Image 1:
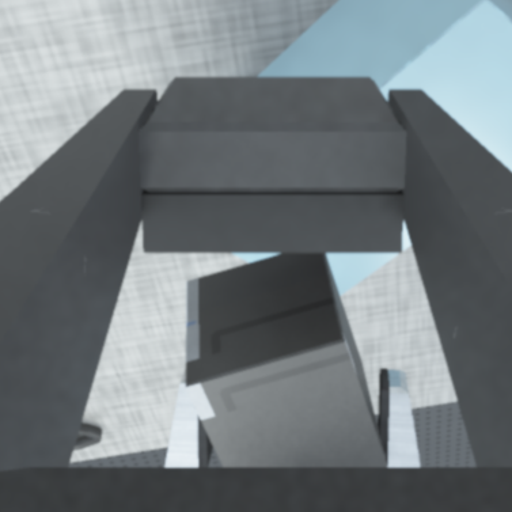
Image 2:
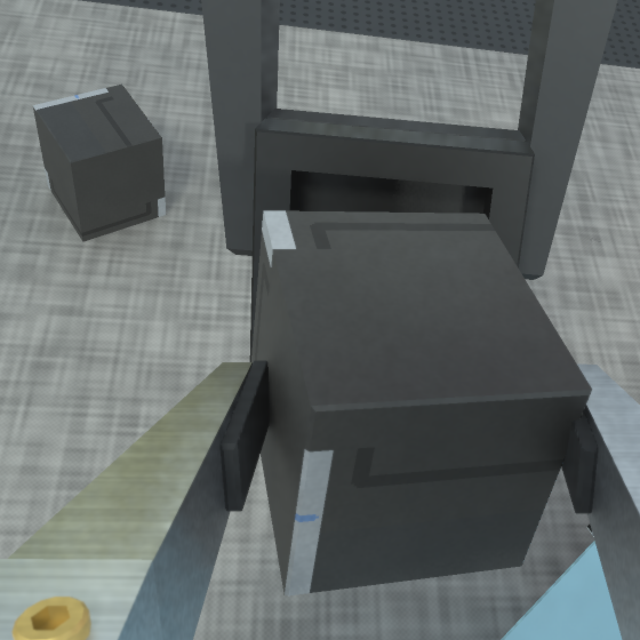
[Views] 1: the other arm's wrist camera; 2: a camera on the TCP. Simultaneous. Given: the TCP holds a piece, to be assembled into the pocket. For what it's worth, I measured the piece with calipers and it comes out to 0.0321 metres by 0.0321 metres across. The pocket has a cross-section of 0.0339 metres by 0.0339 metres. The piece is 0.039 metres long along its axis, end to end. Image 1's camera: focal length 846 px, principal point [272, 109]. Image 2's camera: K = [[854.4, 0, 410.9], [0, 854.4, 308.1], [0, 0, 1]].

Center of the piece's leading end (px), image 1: [258, 307]
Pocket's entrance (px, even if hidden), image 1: [272, 210]
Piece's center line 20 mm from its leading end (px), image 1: [284, 374]
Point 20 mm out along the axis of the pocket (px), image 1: [272, 300]
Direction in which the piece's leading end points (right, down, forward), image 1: [-0.28, -0.84, -0.46]
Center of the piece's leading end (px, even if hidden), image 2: [362, 301]
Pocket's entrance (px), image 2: [384, 274]
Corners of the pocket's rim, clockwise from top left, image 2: [291, 170], [493, 188], [469, 369], [284, 354]
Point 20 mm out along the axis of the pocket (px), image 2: [380, 317]
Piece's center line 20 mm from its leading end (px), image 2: [394, 391]
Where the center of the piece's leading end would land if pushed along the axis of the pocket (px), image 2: [368, 259]
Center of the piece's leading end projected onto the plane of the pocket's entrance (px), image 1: [257, 214]
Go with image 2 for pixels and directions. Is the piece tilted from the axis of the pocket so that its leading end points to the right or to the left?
Left
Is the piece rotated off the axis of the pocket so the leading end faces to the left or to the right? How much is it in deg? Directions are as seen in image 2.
17.0 degrees left
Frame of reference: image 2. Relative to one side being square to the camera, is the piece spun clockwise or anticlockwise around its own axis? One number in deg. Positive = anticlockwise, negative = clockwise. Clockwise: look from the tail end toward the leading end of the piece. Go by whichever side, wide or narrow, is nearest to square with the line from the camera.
-23.3
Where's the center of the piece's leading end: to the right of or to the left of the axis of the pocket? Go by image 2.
Left
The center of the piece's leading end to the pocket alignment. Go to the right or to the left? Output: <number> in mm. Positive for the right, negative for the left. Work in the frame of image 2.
3.1
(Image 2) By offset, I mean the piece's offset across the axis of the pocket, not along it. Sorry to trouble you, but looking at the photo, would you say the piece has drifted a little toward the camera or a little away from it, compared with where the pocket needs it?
toward
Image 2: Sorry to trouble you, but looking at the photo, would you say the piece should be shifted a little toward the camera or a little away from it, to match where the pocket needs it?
away
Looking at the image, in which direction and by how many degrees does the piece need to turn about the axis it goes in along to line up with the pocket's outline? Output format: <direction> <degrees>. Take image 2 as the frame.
counterclockwise 2.8
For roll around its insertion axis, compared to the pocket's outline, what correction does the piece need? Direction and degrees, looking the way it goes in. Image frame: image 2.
Counterclockwise 2.8°
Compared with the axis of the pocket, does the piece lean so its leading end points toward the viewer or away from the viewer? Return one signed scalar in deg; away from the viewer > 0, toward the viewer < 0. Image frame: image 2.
-15.4
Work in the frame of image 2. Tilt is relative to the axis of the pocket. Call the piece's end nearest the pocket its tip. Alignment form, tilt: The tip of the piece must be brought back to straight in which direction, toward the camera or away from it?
The tip must be brought back 15.4° away from the camera.
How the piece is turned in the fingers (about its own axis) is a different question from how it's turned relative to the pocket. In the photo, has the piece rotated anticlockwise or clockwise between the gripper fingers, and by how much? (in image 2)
It has rotated 9.8° clockwise between the fingers.
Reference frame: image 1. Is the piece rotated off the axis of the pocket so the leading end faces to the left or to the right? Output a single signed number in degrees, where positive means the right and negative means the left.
-16.6
